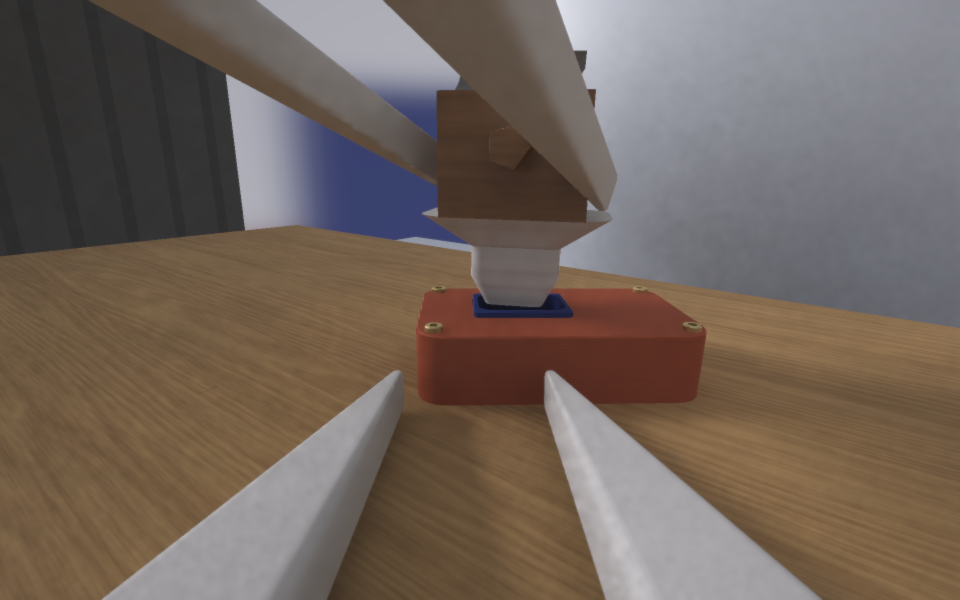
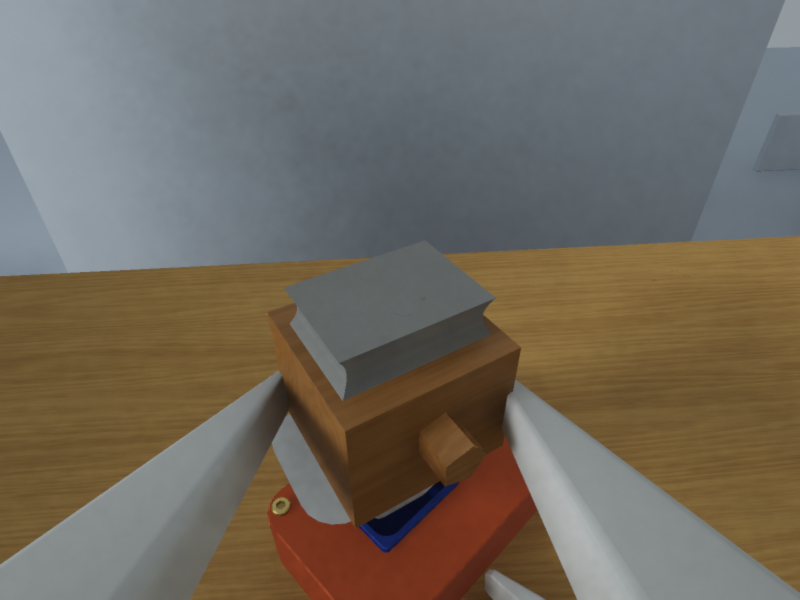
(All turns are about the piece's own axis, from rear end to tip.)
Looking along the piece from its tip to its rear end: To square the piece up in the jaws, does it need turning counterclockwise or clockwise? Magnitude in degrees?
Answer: 31 deg counterclockwise

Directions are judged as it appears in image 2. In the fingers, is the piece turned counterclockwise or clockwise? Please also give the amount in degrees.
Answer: 31 deg counterclockwise

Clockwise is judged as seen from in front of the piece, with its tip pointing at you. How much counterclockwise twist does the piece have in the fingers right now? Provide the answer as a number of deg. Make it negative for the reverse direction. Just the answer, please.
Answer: -31

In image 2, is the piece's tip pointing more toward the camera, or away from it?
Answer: Away
